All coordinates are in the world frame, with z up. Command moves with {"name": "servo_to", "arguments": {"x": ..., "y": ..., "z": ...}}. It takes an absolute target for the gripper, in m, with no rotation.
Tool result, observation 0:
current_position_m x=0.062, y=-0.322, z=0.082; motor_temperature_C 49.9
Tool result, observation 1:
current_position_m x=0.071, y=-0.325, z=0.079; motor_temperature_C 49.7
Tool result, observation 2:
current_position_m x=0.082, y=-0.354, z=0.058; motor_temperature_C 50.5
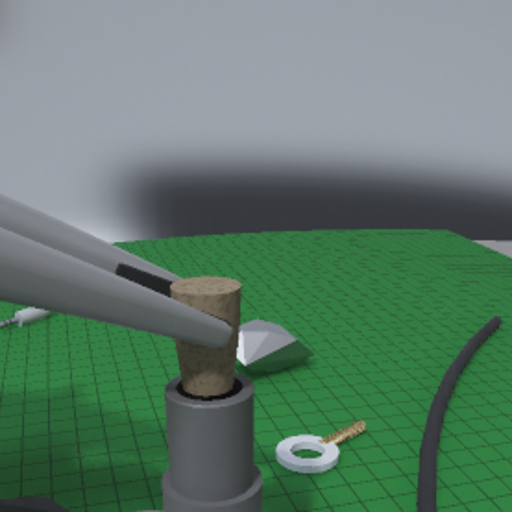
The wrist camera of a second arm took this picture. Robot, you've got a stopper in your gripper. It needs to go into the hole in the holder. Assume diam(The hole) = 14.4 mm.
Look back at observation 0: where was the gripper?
x=0.062, y=-0.322, z=0.082

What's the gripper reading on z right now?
0.058 m
